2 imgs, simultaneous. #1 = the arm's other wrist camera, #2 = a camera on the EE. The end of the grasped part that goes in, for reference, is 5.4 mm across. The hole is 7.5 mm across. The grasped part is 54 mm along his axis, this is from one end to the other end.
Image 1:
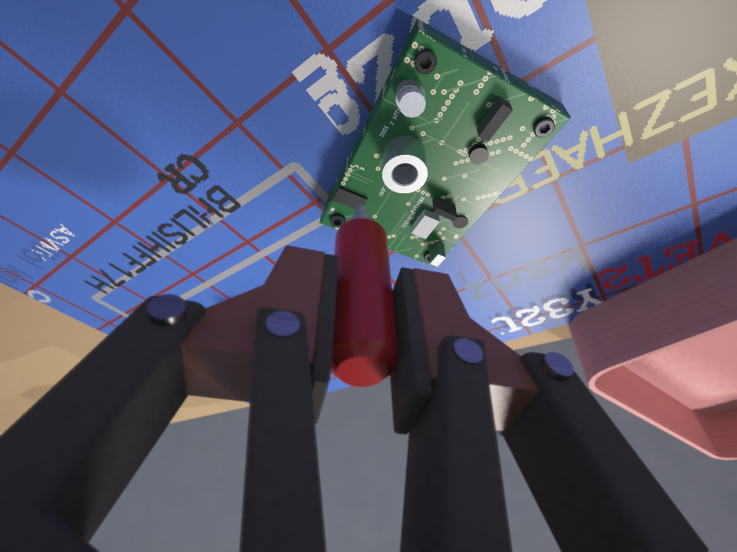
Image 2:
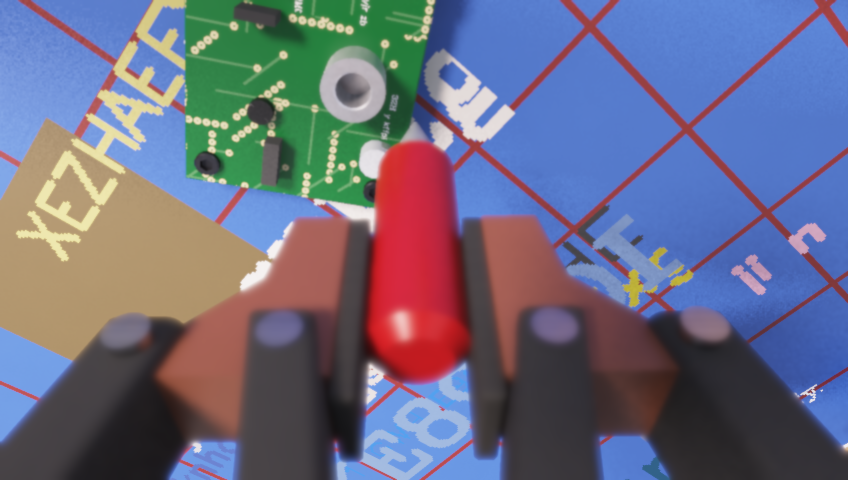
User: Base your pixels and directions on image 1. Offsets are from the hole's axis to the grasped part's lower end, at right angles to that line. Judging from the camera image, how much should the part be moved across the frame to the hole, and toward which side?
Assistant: 12.0 mm toward the right
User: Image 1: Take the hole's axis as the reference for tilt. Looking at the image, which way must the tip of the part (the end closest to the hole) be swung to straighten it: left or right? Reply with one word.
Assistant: right
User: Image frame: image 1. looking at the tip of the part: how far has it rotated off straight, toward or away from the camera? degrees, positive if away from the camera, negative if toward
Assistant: +8°
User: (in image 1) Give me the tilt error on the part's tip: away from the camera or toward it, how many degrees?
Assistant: Away from the camera, 8°
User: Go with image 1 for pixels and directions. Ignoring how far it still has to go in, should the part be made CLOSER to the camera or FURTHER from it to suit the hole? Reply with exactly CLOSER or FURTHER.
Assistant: FURTHER
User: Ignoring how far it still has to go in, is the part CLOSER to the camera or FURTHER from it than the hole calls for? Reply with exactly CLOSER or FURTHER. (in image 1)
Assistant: CLOSER
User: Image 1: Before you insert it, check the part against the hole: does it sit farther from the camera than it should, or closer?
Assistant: Closer
